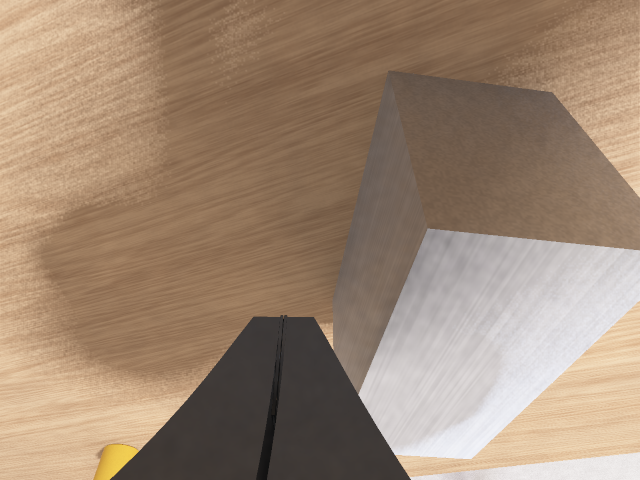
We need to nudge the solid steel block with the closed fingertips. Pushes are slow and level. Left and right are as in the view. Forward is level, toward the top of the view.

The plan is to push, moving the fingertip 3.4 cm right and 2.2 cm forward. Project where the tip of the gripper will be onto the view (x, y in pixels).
(426, 271)

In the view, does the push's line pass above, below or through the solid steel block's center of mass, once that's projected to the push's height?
Above it

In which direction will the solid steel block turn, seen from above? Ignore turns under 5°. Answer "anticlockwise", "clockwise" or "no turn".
clockwise

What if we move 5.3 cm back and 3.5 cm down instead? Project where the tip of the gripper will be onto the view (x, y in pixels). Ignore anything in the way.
(298, 328)

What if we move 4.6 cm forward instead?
(271, 187)

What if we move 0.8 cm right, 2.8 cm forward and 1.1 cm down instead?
(314, 219)

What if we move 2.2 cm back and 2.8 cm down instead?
(293, 292)

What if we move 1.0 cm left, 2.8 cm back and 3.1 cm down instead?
(267, 298)

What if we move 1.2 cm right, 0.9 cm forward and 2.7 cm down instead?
(330, 230)

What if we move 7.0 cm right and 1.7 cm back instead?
(525, 359)
